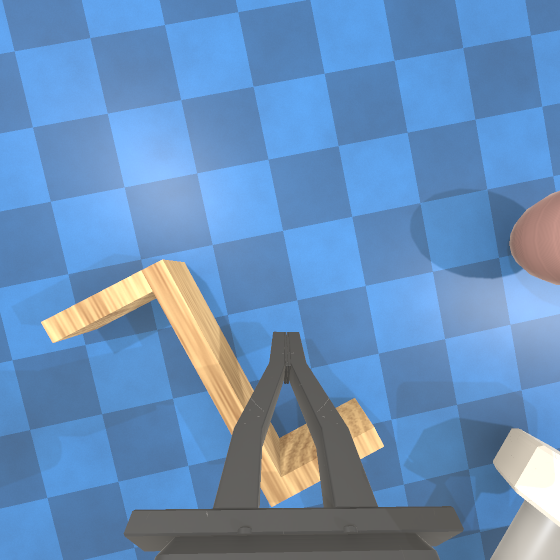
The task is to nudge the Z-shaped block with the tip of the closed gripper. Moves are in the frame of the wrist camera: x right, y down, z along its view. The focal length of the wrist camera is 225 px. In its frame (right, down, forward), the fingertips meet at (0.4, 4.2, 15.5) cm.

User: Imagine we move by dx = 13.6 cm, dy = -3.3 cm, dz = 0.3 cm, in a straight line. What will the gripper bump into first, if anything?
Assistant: Nothing

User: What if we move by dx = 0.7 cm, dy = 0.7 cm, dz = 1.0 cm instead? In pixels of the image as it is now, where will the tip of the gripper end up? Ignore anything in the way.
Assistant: (294, 347)

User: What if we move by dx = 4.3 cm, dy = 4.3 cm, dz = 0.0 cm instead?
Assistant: (347, 403)
